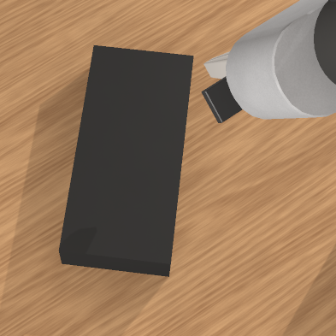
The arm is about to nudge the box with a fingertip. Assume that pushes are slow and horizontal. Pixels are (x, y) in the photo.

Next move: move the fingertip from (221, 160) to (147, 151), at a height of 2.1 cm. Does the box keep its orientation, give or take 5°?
Yes.
